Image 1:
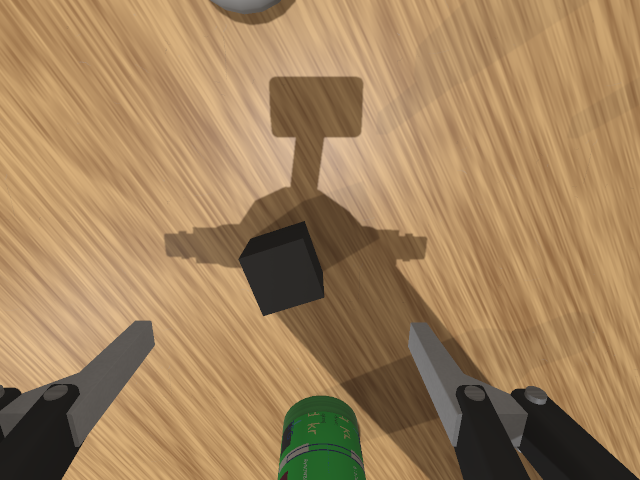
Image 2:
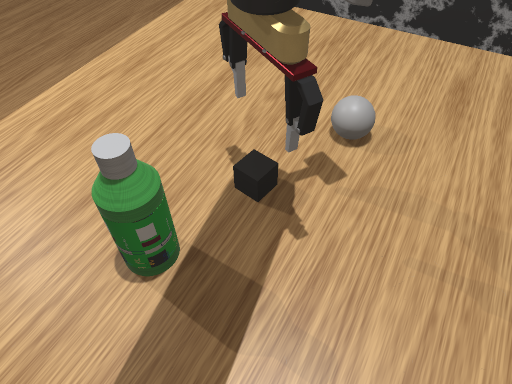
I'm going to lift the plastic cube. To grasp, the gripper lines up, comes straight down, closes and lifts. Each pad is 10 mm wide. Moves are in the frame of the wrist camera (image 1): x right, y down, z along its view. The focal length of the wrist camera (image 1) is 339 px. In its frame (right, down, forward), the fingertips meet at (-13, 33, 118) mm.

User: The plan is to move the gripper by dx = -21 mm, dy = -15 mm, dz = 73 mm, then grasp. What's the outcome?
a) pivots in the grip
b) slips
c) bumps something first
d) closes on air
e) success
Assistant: e

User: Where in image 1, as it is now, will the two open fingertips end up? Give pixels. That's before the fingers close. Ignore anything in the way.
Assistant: (180, 270) and (338, 271)

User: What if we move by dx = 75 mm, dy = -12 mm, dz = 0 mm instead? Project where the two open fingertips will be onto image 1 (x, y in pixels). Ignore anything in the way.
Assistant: (369, 297) and (622, 299)

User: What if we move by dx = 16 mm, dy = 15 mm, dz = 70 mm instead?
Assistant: (244, 325) and (404, 326)
